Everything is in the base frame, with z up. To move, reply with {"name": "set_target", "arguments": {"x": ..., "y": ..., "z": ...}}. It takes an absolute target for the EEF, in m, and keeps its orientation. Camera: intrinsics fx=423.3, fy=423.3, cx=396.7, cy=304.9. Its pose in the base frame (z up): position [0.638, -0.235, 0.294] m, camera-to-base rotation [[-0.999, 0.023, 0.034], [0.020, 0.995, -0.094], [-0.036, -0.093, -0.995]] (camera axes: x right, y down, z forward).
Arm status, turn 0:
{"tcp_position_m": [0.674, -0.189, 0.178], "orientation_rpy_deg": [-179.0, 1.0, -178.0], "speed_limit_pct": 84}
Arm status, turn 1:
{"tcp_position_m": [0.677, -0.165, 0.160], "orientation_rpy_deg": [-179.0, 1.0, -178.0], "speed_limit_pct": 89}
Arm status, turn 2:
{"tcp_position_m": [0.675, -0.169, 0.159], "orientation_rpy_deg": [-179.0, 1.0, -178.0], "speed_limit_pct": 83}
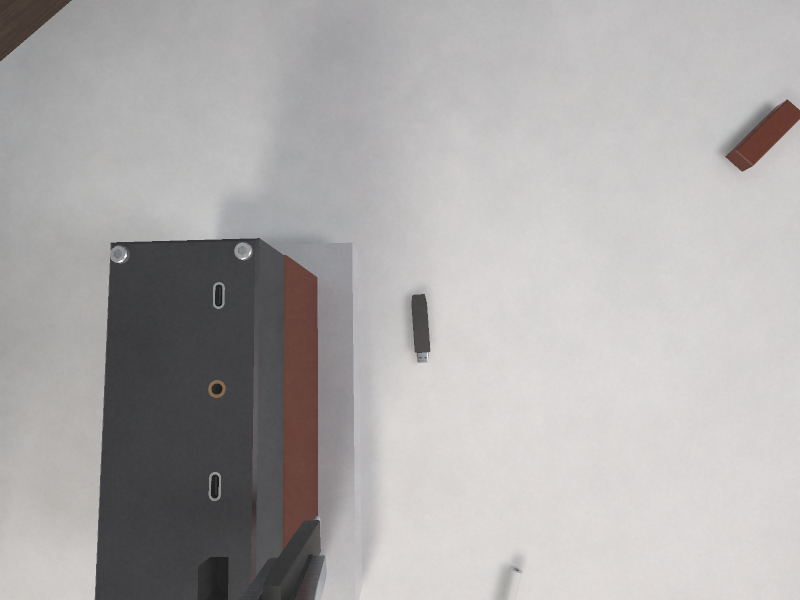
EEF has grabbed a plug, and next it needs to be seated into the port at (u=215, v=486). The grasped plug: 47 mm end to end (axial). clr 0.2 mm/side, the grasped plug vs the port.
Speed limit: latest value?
83%

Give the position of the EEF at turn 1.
[0.677, -0.165, 0.160]

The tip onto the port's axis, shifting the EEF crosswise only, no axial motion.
{"name": "set_target", "arguments": {"x": 0.714, "y": -0.183, "z": 0.159}}
